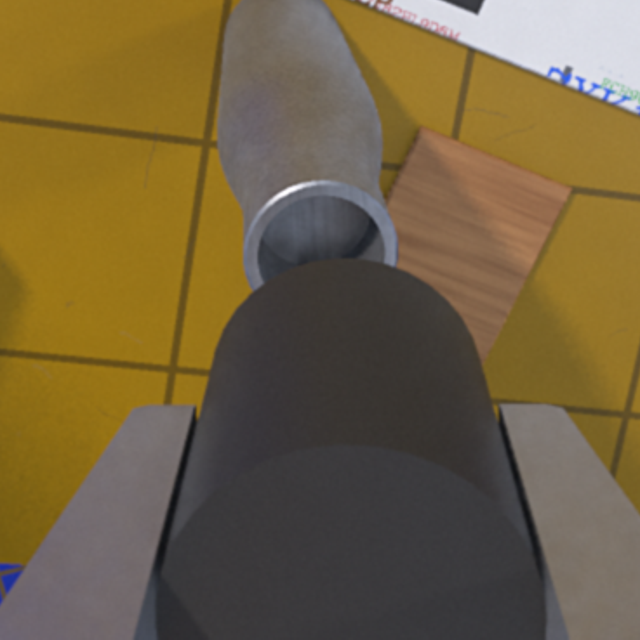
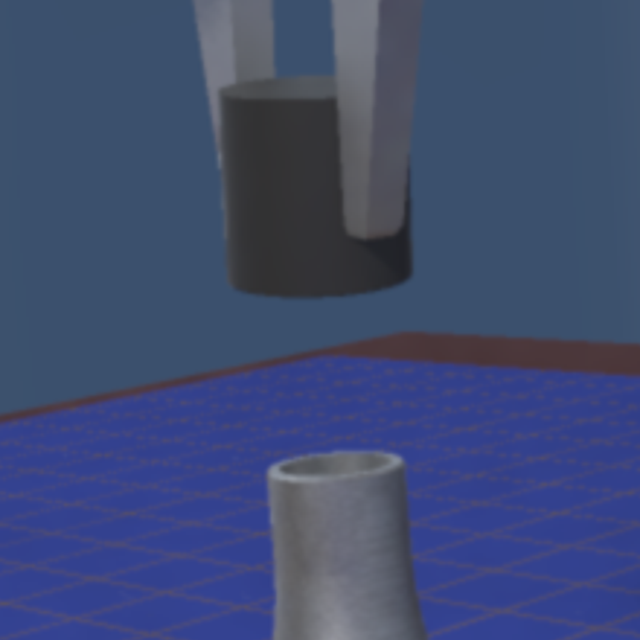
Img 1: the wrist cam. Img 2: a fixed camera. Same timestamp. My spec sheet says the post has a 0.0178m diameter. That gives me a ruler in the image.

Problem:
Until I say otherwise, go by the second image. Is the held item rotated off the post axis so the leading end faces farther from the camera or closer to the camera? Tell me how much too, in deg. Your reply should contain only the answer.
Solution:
Farther, 6°
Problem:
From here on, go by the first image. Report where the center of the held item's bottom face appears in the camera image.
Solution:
[346, 384]
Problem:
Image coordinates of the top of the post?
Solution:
[321, 255]
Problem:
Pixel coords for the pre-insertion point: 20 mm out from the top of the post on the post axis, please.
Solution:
[340, 358]
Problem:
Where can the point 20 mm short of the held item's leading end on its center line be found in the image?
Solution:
[349, 565]
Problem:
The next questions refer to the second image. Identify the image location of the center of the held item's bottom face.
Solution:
[320, 278]
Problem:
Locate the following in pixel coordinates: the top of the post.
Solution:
[335, 464]
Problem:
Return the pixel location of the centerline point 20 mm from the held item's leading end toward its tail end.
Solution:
[313, 122]
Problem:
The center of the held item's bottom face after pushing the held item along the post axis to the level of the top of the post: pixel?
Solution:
[335, 464]
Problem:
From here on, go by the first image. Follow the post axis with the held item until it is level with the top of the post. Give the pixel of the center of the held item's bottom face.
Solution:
[322, 255]
